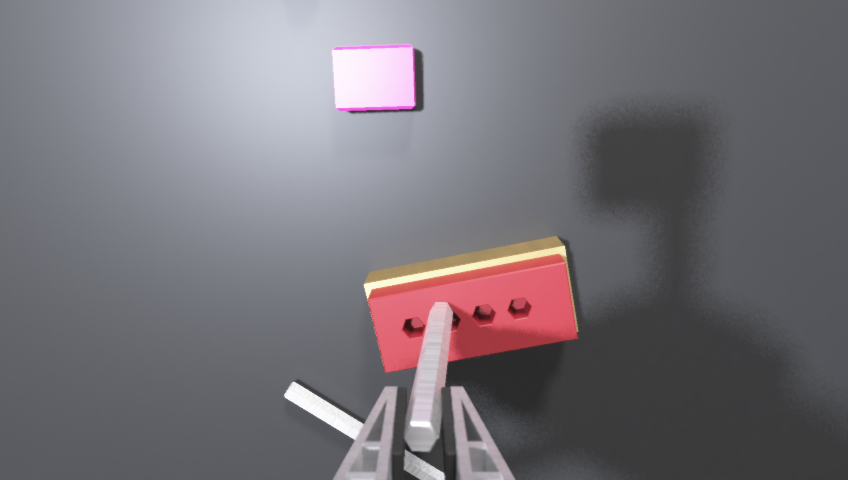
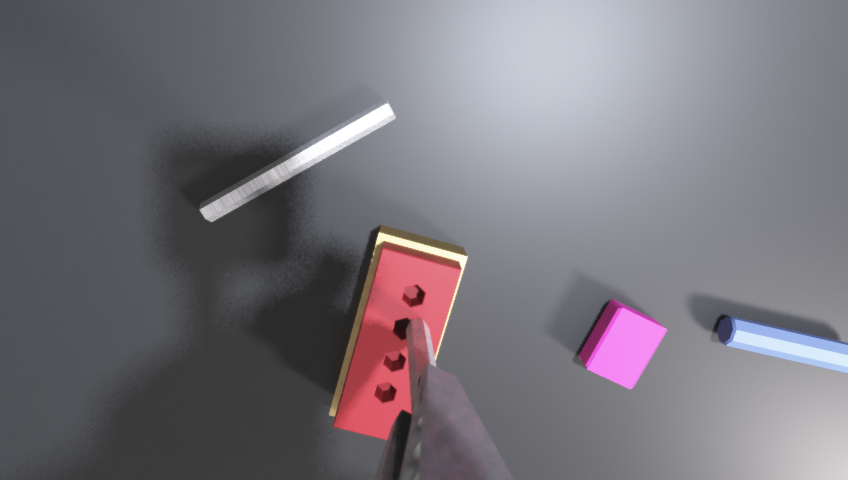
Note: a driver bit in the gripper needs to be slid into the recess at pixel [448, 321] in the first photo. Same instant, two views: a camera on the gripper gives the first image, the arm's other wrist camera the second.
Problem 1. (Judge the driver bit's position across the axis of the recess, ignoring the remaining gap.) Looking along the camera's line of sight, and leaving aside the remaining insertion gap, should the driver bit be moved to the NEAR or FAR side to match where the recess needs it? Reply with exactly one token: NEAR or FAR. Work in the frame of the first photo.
FAR

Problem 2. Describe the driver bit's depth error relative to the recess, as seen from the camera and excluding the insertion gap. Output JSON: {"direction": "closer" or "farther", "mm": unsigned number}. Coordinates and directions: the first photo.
{"direction": "closer", "mm": 3.9}

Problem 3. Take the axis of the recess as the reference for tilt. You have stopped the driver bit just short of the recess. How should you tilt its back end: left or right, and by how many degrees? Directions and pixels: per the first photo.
Right, 3°

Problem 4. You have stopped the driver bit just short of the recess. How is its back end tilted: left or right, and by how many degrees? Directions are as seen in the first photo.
Left, 3°

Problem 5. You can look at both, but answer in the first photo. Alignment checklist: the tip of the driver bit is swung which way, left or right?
right

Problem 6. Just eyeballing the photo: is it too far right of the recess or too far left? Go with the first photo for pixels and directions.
It's too far left.

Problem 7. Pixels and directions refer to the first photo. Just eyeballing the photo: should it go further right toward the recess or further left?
It should go further right.

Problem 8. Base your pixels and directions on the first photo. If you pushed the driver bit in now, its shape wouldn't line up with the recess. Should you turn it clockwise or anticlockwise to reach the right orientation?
Turn it anticlockwise.

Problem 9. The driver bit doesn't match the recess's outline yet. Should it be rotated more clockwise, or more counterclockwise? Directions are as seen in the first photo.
It should be rotated more counterclockwise.

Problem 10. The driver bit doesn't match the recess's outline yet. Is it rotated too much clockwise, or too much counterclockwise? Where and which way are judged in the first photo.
It's rotated too much clockwise.
